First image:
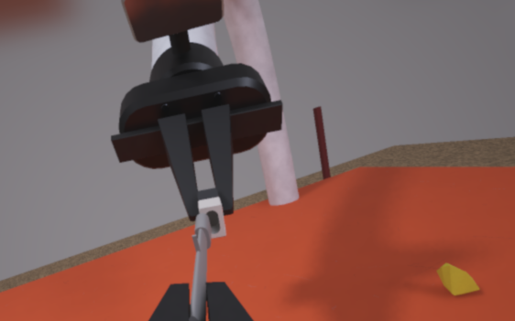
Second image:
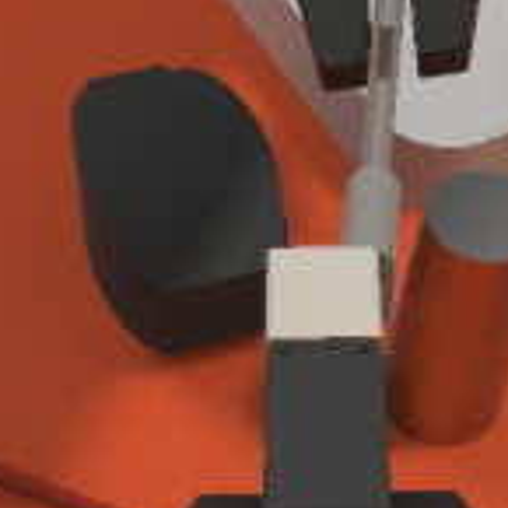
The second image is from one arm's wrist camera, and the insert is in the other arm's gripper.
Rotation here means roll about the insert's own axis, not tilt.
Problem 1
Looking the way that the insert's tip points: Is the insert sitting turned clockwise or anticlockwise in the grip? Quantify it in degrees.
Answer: Anticlockwise, 11°
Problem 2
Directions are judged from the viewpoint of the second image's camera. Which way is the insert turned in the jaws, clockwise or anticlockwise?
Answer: Clockwise
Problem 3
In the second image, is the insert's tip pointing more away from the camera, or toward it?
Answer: Toward
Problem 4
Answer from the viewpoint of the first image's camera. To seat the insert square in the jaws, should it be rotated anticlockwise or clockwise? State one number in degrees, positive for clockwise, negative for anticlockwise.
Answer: 11
